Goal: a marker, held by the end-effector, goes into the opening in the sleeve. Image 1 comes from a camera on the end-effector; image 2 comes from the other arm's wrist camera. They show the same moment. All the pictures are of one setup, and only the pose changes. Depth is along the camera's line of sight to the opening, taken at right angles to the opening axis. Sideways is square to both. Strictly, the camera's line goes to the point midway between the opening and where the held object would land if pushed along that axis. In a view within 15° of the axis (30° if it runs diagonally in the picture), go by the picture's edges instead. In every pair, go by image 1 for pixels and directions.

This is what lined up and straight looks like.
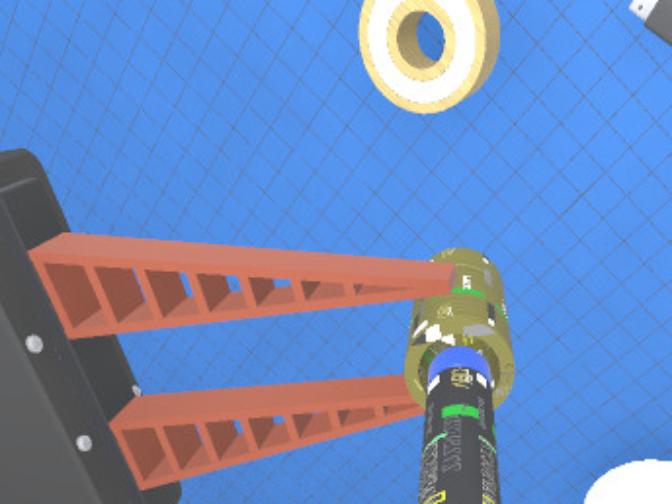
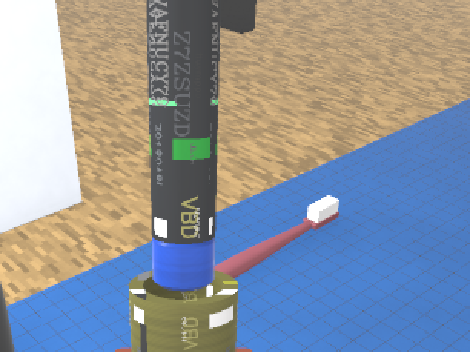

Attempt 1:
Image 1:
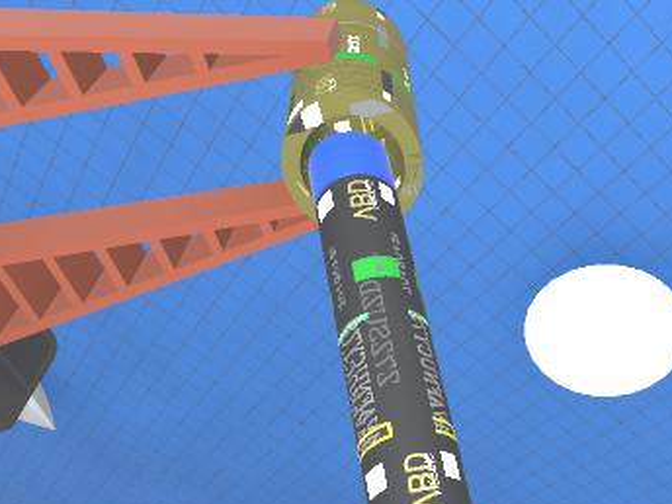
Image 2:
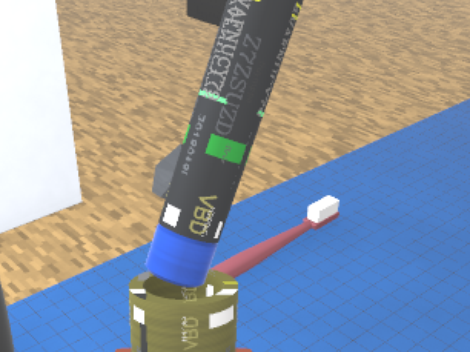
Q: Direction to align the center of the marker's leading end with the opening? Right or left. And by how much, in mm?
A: 1.0 mm right

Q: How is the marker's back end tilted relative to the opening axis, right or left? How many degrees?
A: 9° right
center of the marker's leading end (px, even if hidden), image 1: (348, 162)
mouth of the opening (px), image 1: (353, 168)

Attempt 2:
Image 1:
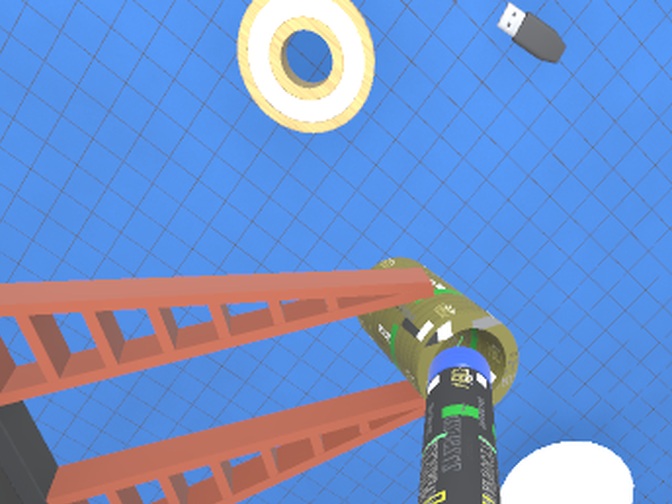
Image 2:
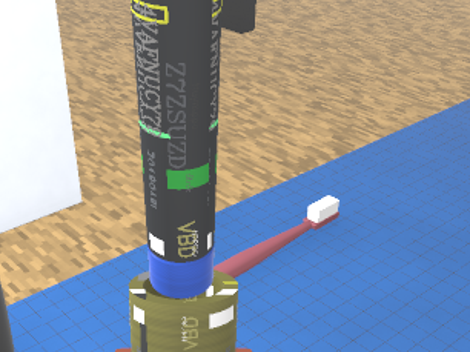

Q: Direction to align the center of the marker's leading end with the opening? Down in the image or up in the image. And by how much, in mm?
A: 3.0 mm up

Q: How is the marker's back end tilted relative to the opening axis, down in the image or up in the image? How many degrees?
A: 18° down
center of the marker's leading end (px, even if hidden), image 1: (459, 374)
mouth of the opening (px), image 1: (469, 367)
